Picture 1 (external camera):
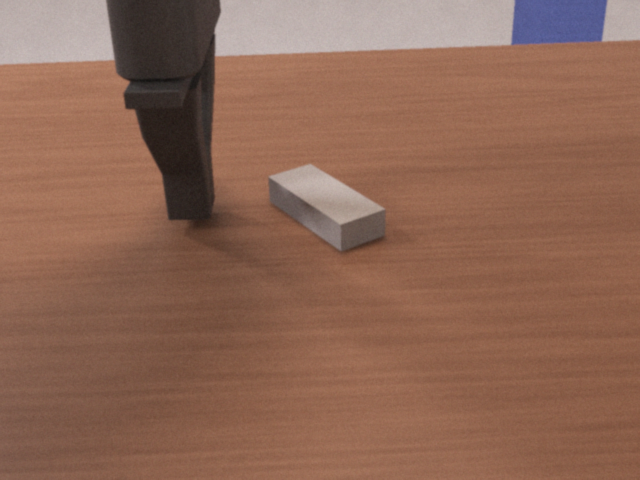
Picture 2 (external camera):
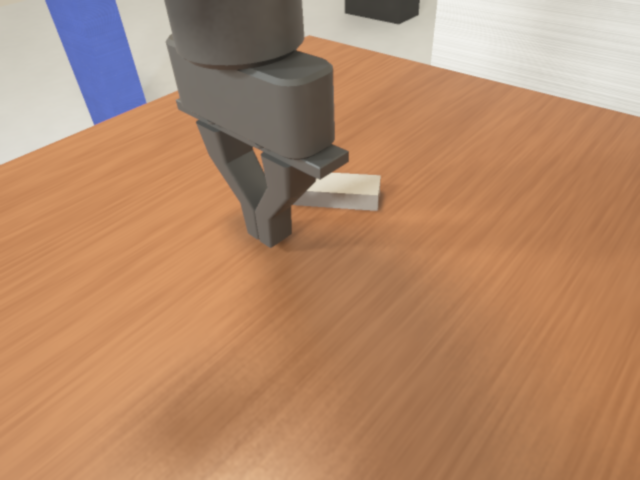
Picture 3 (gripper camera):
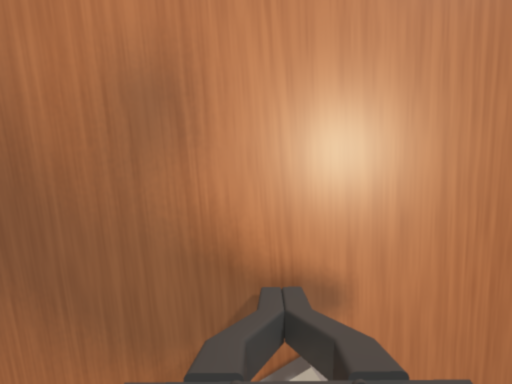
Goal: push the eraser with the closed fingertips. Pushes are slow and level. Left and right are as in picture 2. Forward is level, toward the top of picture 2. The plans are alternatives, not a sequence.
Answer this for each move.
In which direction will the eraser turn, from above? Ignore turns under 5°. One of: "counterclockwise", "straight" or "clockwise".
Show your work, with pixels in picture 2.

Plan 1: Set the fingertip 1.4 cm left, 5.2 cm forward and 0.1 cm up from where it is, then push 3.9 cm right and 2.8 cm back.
Center of mass: (336, 190)
Path: (254, 179) to (316, 204)
Looking along the push, its line passes 1.8 cm right of the center of mass.
Pushing on the right turns it counterclockwise.
Answer: counterclockwise

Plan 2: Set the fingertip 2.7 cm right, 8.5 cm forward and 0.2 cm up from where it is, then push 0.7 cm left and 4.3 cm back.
Center of mass: (336, 190)
Path: (319, 148) to (307, 185)
Looking along the push, its line passes 1.8 cm right of the center of mass.
Pushing on the right turns it counterclockwise.
Answer: counterclockwise

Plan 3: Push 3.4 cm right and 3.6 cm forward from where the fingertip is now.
Center of mass: (336, 190)
Path: (269, 232) to (331, 192)
Looking along the push, its line passes 0.2 cm left of the center of mass.
The fingertip meets that side 34° from head-on, so it slides along it, and the force ends up left of the center of mass.
That turns it clockwise.
Answer: clockwise

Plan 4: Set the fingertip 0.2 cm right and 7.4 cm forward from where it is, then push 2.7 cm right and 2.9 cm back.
Center of mass: (336, 190)
Path: (281, 160) to (322, 183)
The line of the push goes through the center of mass.
The fingertip meets that side 53° from head-on, so it slides along it, and the force ends up right of the center of mass.
That turns it counterclockwise.
Answer: counterclockwise

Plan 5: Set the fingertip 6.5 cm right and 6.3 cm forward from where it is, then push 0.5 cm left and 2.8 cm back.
Center of mass: (336, 190)
Path: (377, 165) to (374, 191)
Looking along the push, its line passes 2.2 cm left of the center of mass.
Pushing on the left turns it clockwise.
Answer: clockwise
